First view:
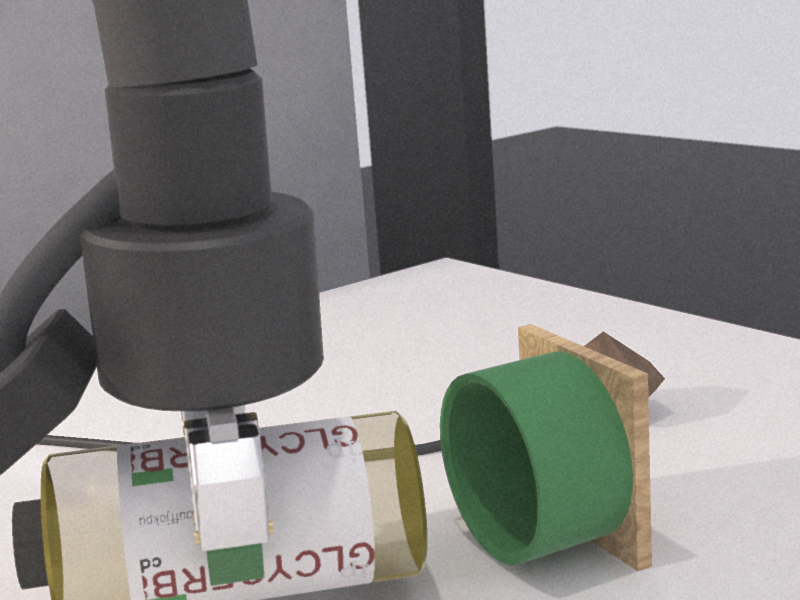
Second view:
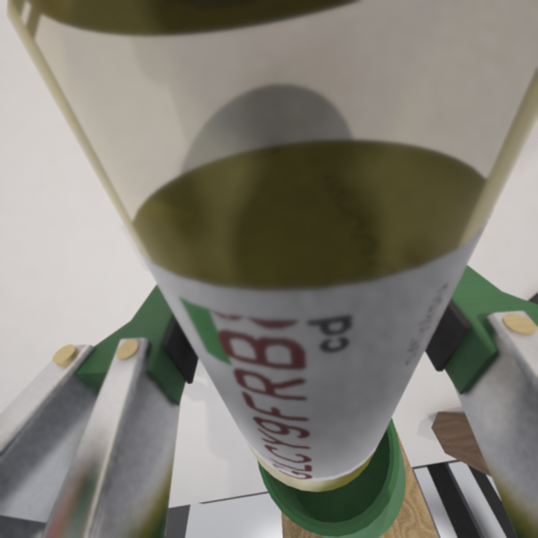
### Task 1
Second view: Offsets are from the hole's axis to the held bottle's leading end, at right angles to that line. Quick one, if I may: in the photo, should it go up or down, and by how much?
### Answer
Down, 2 mm
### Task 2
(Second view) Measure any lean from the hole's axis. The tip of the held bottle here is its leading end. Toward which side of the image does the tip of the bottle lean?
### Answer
Left
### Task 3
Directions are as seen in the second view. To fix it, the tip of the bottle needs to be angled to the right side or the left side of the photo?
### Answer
It needs to be angled to the right side.
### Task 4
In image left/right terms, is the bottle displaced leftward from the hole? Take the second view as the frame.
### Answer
No
